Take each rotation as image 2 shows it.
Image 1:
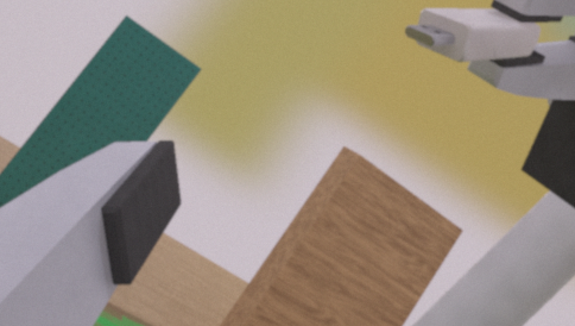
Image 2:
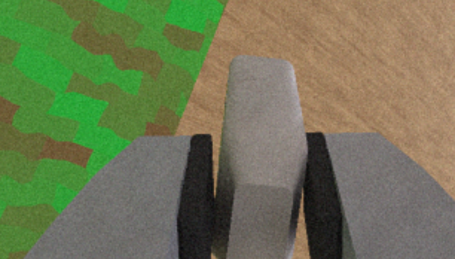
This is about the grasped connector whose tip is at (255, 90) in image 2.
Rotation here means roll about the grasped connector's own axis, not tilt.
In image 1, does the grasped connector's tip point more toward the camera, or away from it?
Toward
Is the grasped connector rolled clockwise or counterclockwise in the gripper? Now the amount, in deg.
Clockwise, 8.2°
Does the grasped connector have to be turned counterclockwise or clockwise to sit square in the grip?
Counterclockwise
